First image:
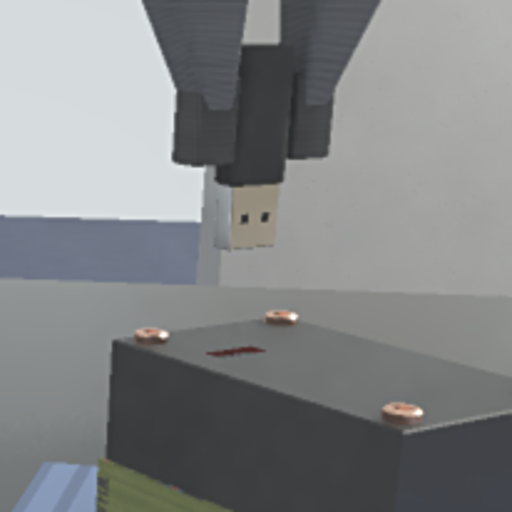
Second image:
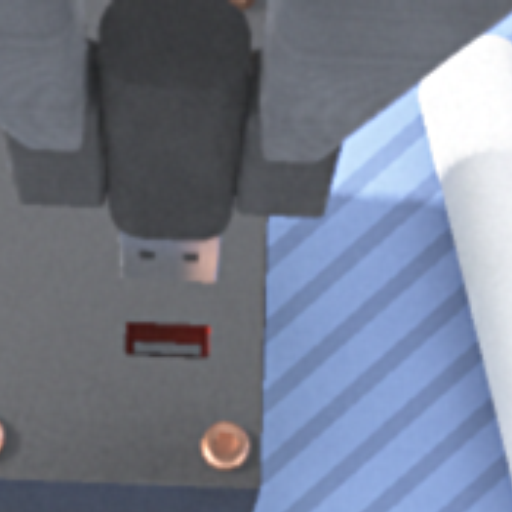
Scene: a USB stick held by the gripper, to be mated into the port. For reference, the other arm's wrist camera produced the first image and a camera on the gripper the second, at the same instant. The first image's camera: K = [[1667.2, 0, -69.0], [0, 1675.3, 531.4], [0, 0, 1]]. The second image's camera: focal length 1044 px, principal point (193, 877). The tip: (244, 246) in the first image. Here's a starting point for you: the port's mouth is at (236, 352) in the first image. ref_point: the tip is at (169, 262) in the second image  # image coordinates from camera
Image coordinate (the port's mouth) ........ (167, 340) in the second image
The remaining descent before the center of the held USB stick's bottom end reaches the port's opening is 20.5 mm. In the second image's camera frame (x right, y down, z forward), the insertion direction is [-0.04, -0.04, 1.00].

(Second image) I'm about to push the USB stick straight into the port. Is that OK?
Yes. It's lined up and straight, so slide it straight in.
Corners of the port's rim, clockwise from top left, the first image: (203, 353), (251, 346), (268, 351), (220, 358)
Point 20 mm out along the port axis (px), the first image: (244, 249)
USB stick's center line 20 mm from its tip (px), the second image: (171, 160)
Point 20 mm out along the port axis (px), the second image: (169, 264)
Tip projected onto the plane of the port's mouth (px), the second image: (167, 340)
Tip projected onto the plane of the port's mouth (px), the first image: (235, 352)
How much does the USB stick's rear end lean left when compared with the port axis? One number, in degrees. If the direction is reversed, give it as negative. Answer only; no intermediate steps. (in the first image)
0.1
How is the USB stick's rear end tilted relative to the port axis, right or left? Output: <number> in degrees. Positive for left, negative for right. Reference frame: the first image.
0.1
